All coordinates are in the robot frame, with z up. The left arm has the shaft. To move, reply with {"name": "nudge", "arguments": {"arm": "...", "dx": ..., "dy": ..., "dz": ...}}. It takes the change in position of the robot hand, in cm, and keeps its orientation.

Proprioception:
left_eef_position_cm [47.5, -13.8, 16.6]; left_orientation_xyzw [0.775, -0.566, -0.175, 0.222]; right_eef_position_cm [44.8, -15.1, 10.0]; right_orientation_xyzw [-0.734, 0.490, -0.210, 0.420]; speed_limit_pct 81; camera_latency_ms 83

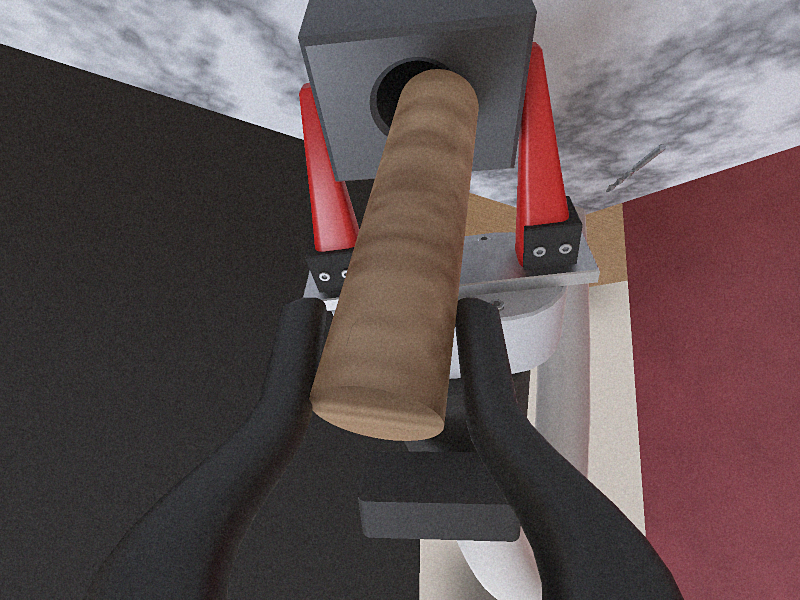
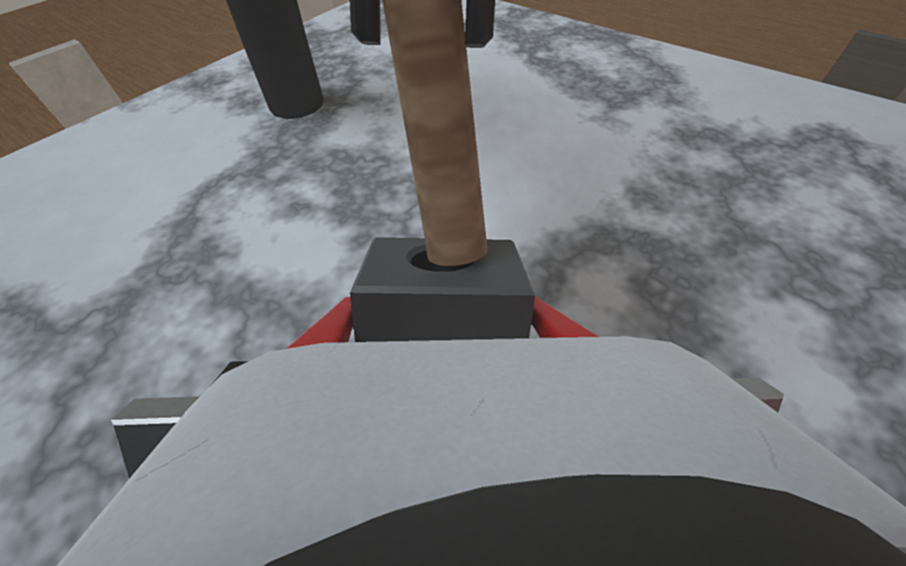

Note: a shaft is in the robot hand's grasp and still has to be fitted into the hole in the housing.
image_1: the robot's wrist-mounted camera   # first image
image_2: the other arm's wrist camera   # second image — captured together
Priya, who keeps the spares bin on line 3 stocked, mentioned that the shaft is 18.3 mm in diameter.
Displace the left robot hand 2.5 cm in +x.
{"name": "nudge", "arguments": {"arm": "left", "dx": 2.5, "dy": 0.0, "dz": 0.0}}
